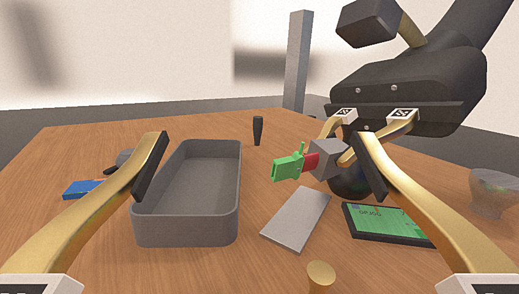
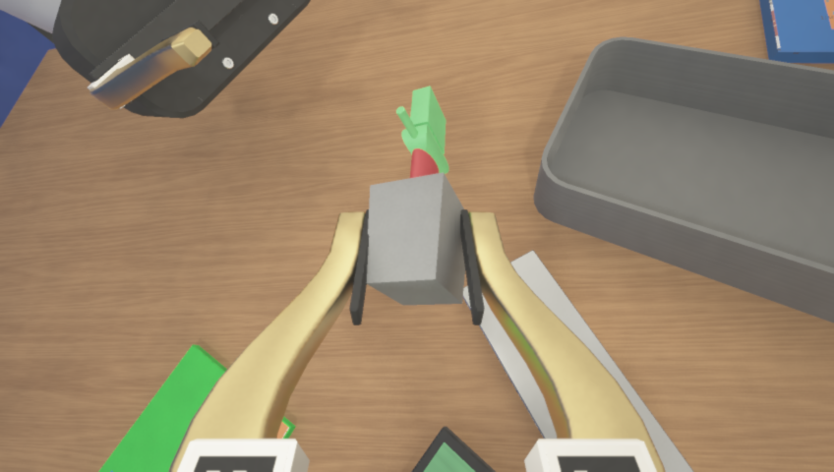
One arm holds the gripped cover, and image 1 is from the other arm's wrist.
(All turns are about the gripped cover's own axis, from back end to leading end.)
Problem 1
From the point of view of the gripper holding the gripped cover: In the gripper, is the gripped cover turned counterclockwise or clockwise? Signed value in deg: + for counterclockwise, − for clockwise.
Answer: 22
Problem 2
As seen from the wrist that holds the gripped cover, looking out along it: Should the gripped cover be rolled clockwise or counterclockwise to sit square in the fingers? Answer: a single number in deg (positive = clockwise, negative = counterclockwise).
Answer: 22
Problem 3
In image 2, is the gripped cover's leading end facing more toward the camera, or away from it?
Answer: Away
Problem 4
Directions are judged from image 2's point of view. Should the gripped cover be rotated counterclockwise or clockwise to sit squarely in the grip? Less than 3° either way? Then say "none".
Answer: Clockwise
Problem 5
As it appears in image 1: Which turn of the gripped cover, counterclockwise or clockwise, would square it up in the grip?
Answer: Counterclockwise
